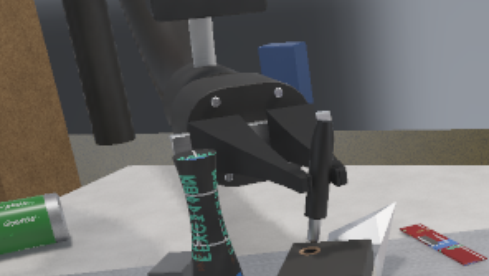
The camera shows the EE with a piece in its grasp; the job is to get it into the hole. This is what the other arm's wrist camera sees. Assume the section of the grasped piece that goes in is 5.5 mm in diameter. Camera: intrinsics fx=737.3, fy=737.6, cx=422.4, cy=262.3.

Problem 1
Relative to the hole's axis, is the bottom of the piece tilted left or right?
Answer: left
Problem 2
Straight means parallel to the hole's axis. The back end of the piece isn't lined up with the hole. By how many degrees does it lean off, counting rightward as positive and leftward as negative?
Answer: +13°
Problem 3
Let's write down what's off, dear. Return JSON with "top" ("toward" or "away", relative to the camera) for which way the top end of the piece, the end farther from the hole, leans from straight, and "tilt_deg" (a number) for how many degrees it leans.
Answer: {"top": "away", "tilt_deg": 4}
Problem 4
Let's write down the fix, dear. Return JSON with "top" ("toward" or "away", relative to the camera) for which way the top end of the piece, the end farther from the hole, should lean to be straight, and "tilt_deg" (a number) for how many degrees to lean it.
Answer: {"top": "toward", "tilt_deg": 4}
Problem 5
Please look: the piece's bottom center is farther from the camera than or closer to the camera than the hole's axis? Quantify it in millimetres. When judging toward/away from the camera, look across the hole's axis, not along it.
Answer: closer, 2 mm
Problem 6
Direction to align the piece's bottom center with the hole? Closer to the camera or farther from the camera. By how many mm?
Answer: farther, 2 mm
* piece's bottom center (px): (313, 240)
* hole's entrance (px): (309, 251)
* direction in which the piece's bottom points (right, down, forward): [-0.14, 0.95, 0.28]
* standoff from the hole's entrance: 5 mm
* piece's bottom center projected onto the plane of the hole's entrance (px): (314, 252)
